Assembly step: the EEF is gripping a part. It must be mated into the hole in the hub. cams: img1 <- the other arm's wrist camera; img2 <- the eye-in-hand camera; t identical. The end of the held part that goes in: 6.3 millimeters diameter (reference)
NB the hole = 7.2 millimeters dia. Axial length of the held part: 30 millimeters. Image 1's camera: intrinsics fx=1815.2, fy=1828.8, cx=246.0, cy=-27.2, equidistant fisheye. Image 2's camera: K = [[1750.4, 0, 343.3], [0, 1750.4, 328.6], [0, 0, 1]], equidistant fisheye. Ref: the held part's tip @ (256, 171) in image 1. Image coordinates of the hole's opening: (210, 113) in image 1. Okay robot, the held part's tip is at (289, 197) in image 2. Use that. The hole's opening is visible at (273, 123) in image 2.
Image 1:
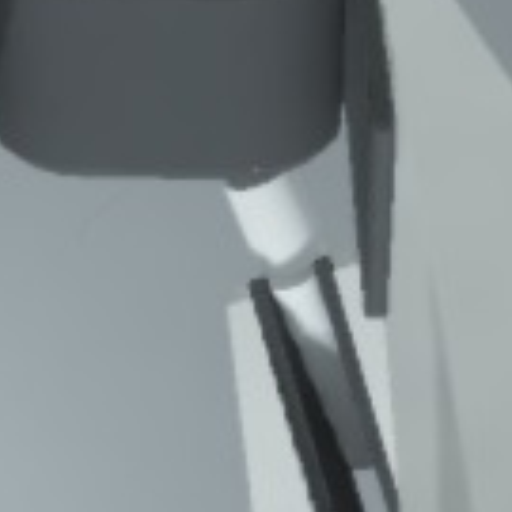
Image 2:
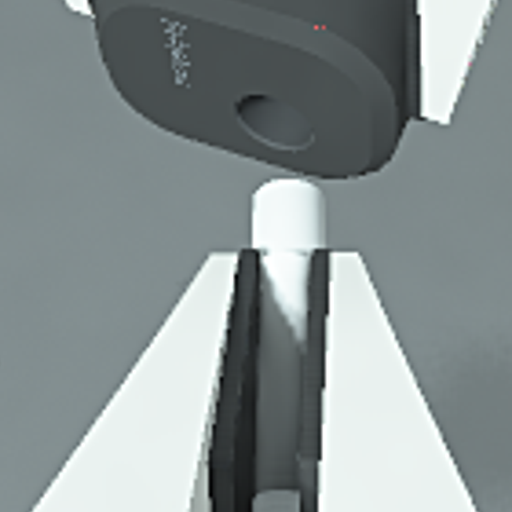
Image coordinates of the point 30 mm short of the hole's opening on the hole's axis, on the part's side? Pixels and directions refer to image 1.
(212, 406)

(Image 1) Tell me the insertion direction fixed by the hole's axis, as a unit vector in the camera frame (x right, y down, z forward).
[0.00, -0.94, -0.35]

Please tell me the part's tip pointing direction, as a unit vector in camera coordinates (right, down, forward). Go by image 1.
[-0.35, -0.88, -0.33]

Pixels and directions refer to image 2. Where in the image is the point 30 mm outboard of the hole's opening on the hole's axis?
(134, 405)

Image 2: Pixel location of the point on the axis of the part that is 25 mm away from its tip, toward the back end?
(283, 458)

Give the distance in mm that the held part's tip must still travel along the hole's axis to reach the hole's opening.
6 mm

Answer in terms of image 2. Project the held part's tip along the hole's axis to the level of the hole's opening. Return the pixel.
(315, 144)

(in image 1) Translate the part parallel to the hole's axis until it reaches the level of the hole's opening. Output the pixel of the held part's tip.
(257, 107)

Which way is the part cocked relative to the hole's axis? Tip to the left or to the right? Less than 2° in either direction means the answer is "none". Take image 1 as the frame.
left

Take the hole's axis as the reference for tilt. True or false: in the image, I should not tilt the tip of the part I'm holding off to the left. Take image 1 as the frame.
True

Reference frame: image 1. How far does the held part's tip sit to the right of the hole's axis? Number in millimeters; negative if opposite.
4

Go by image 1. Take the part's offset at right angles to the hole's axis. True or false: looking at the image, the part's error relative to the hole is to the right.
True

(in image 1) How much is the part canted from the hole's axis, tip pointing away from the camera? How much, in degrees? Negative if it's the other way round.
0

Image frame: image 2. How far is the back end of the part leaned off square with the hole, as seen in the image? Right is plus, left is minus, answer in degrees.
20°

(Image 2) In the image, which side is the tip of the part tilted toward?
Left
